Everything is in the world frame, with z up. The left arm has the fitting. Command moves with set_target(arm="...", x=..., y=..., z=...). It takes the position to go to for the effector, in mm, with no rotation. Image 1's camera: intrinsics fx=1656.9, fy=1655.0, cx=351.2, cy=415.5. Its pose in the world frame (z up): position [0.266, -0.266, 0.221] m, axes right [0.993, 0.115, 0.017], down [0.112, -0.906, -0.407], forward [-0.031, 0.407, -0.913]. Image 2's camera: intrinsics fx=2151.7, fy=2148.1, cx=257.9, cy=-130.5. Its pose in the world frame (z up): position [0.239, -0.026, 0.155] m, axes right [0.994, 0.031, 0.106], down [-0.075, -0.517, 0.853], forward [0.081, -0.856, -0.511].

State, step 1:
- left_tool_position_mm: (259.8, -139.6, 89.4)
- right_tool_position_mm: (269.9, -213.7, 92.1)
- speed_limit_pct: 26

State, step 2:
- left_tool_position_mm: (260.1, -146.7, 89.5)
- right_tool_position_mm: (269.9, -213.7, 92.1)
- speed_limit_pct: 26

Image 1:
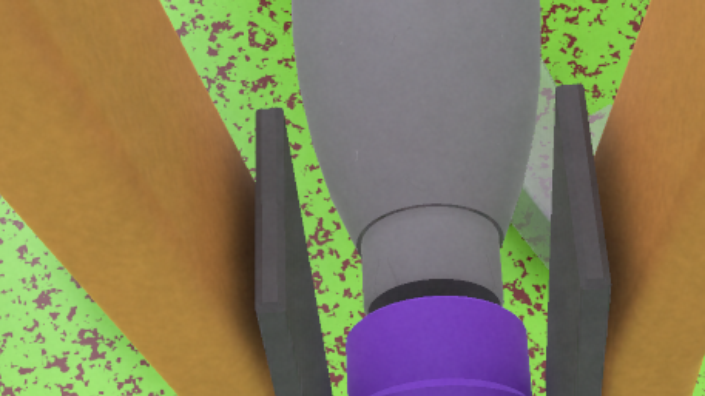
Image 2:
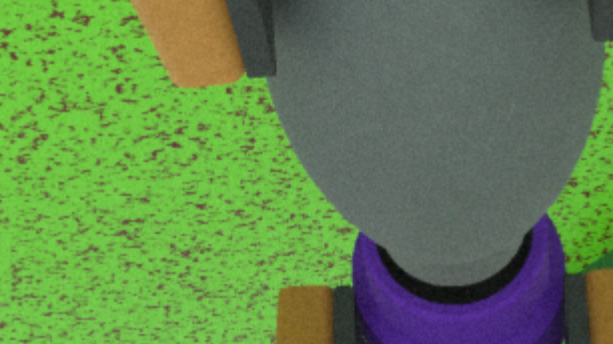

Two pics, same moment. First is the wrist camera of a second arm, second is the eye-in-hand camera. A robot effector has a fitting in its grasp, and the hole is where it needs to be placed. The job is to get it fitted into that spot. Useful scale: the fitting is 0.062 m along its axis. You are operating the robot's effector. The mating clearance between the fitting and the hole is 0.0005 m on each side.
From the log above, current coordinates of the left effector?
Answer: (260.1, -146.7, 89.5)

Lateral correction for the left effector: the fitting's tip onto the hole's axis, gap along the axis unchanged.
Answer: set_target(arm="left", x=260.1, y=-146.7, z=89.5)

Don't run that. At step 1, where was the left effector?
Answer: (259.8, -139.6, 89.4)
